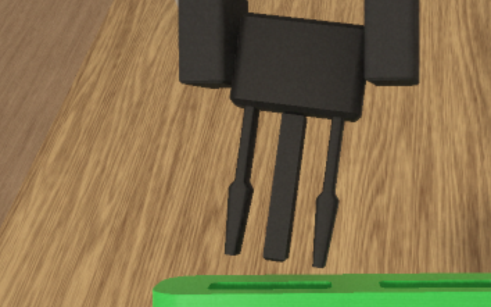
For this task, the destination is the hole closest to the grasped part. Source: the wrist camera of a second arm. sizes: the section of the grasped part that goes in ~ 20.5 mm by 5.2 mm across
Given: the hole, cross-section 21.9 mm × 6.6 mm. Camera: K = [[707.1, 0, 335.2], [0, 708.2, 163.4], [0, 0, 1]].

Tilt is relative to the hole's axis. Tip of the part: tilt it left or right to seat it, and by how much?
Right by 8°
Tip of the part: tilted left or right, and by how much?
Left by 8°
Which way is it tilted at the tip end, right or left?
left
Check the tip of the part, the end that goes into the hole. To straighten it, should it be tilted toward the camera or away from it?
Away from it
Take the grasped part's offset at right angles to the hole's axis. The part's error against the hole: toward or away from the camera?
Away
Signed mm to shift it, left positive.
0.9 mm
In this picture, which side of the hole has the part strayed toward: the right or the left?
It has strayed toward the right.
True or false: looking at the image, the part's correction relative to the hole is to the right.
False
